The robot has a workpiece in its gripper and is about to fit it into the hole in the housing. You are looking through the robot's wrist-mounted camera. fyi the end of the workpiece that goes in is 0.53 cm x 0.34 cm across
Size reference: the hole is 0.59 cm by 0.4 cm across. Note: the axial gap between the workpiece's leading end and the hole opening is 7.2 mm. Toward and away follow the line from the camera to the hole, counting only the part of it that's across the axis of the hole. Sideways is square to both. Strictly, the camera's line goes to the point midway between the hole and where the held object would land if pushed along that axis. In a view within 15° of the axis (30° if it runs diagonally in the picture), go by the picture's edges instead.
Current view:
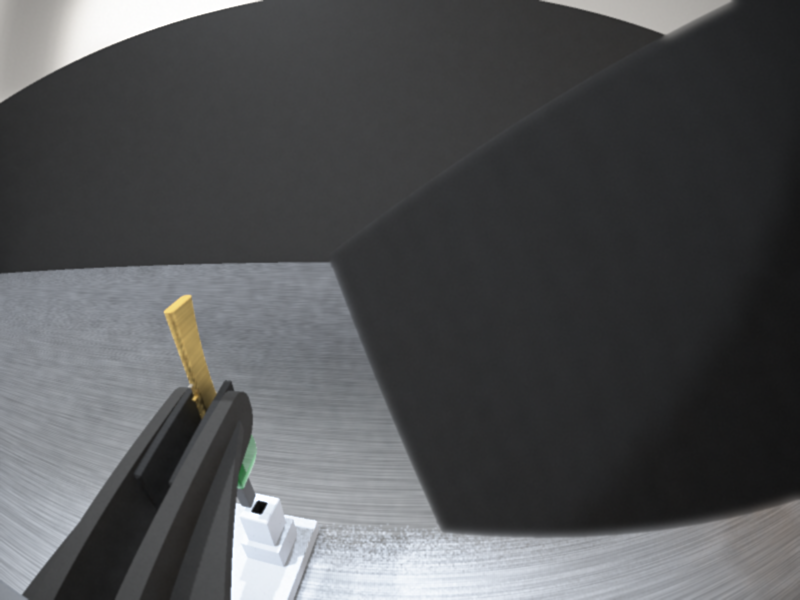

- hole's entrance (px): [259, 507]
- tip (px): [248, 500]
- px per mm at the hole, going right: 3.1
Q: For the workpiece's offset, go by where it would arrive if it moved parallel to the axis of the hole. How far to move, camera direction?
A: 3.1 mm away from the camera.
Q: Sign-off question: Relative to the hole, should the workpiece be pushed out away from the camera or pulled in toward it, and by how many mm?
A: Out away from the camera, 3.1 mm
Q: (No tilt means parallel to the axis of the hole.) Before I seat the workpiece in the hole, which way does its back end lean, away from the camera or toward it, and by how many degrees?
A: Toward the camera, by 7 degrees.
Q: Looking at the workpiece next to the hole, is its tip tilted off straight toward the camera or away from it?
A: Its tip is tilted off away from the camera.
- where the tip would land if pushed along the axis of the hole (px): [254, 516]
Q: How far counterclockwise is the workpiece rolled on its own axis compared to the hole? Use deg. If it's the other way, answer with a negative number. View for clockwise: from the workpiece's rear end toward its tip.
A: 4
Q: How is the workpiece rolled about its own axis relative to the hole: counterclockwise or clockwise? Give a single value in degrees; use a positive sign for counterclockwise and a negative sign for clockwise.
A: 4
